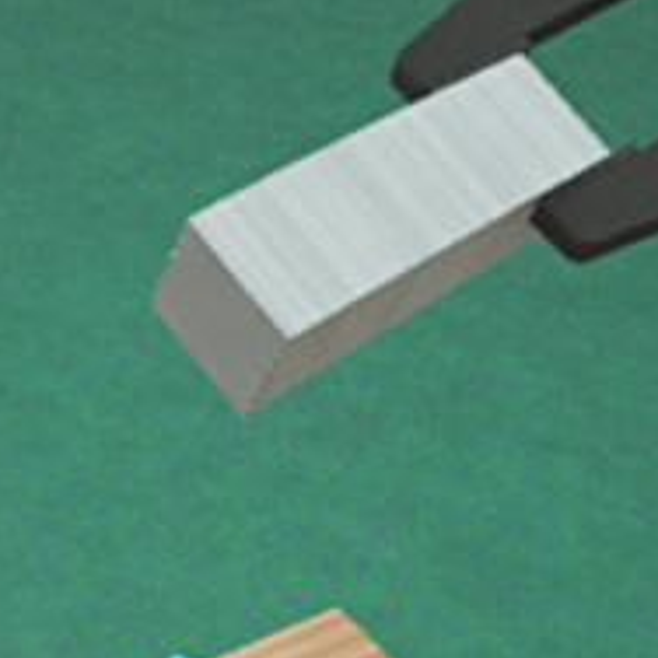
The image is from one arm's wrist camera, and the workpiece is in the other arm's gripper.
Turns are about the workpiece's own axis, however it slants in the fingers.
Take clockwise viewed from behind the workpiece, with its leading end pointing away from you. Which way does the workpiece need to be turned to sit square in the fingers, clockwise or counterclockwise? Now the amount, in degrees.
4° clockwise
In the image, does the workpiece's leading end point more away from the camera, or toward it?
toward
